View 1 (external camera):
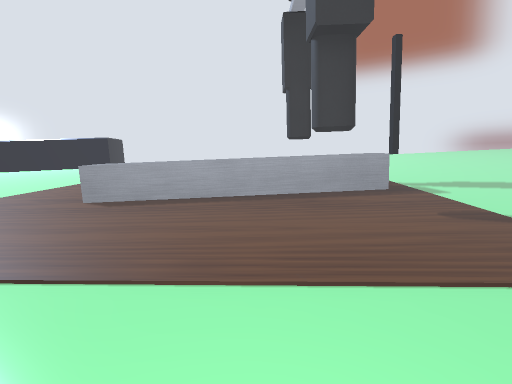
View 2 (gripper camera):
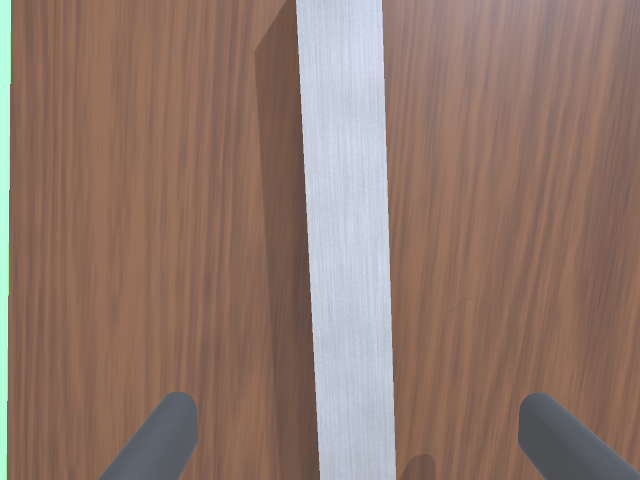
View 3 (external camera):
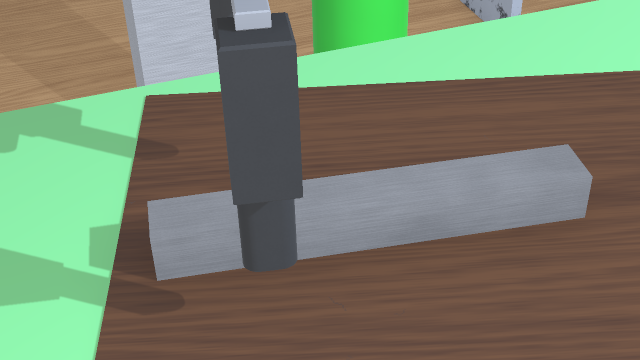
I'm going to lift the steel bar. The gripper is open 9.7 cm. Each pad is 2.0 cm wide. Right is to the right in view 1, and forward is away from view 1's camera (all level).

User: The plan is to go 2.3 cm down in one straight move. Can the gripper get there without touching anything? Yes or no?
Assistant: Yes
